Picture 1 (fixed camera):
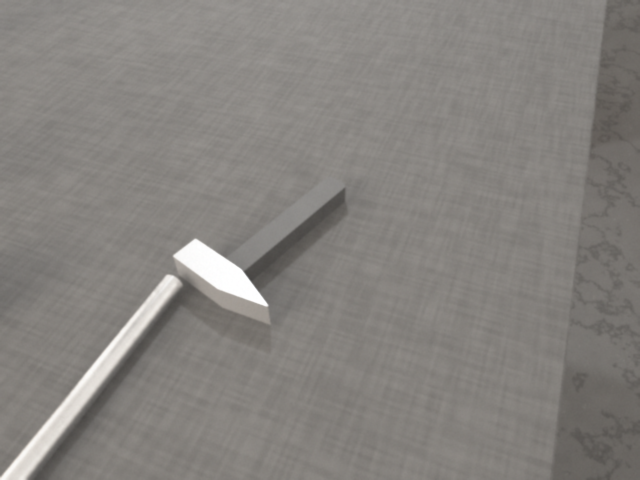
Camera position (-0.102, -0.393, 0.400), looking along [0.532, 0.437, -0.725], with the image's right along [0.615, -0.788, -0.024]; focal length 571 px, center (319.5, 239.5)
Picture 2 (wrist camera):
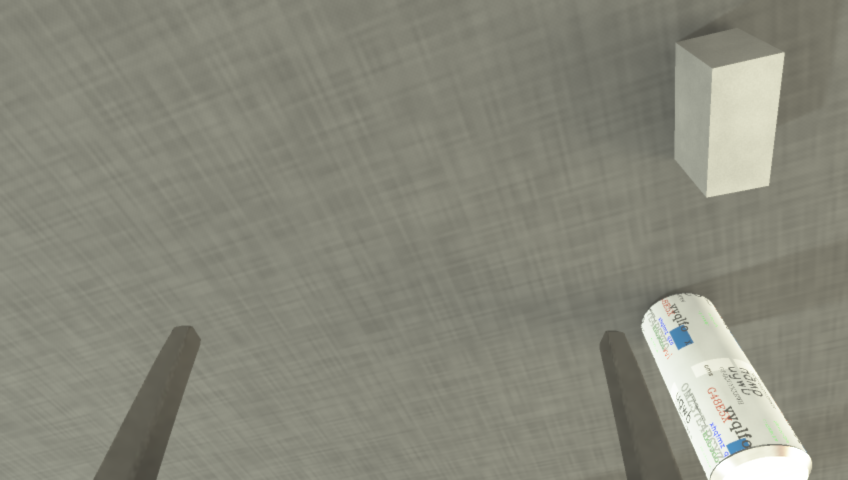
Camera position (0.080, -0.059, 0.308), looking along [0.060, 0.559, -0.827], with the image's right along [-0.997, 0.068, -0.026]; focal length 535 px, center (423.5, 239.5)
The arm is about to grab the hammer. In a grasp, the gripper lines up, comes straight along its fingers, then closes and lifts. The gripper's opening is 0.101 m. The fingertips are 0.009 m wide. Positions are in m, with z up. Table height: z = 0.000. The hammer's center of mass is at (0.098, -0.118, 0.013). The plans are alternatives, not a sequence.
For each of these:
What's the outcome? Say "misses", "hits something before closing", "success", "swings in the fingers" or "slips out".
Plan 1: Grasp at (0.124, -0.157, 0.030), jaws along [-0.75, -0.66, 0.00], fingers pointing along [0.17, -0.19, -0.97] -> misses
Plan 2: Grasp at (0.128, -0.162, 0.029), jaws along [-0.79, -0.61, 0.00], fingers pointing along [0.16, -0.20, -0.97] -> misses
